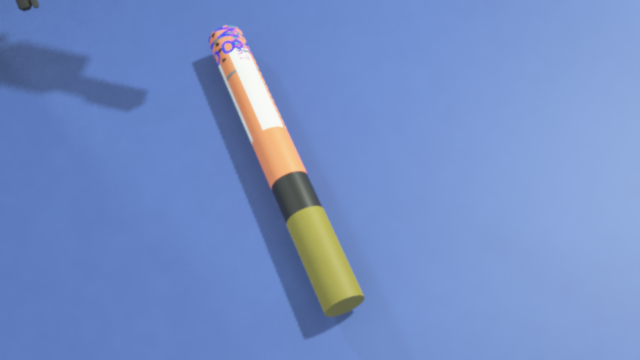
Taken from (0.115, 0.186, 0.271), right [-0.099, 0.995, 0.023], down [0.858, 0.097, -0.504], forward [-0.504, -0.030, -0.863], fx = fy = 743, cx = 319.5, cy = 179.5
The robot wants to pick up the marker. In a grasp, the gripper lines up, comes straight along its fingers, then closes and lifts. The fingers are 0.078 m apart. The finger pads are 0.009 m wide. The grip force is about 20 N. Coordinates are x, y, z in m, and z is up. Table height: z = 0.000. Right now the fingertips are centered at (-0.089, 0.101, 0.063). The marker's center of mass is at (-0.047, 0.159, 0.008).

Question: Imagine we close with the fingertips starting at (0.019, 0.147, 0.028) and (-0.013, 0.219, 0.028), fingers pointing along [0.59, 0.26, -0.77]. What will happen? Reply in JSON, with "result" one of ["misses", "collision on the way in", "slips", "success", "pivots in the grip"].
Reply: {"result": "misses"}
